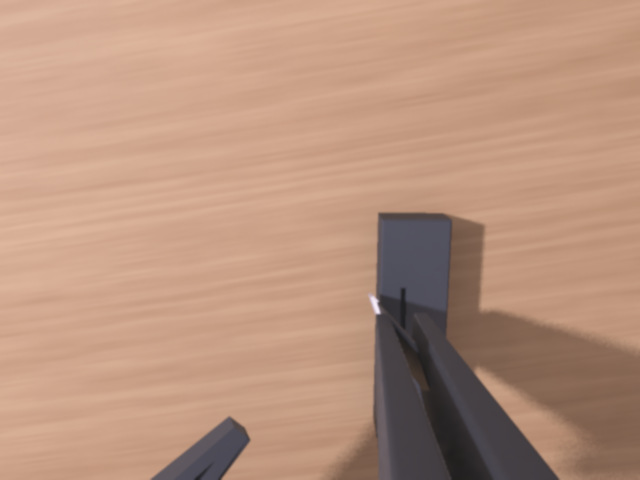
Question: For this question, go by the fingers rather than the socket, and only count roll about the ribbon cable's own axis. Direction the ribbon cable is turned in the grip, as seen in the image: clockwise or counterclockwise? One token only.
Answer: counterclockwise

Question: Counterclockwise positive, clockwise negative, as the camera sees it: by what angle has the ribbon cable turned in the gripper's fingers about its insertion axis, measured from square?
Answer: 19.6°

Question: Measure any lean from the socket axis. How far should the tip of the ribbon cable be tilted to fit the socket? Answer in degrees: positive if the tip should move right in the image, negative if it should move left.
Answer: +10.5°

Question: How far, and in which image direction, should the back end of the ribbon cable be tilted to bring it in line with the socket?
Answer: 10.5° to the left

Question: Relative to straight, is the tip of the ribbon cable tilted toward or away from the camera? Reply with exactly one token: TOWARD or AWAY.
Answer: TOWARD

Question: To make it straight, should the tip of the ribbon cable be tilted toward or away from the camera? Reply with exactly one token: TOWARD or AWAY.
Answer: AWAY

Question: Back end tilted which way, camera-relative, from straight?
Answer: Away from the camera.

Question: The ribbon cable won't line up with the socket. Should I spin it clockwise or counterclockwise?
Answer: Spin it 20.2° clockwise.

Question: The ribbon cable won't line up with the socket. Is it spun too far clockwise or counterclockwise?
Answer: It's spun 20.2° too far counterclockwise.

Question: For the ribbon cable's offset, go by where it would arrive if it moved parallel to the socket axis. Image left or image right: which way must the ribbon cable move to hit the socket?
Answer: Image right
